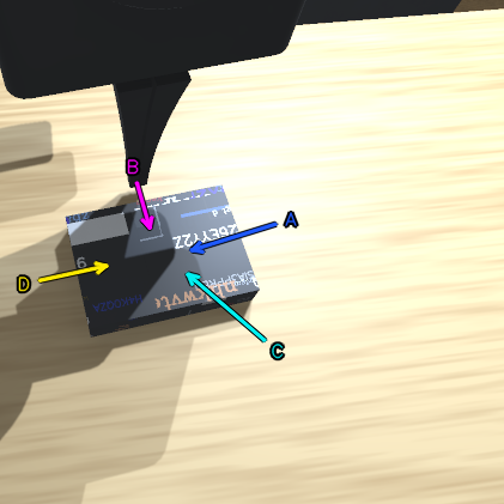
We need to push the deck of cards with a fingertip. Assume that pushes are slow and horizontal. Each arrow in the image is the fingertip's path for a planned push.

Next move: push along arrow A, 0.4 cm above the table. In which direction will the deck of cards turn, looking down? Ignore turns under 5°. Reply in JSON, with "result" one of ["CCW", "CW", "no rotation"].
{"result": "no rotation"}

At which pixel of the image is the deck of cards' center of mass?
[158, 258]
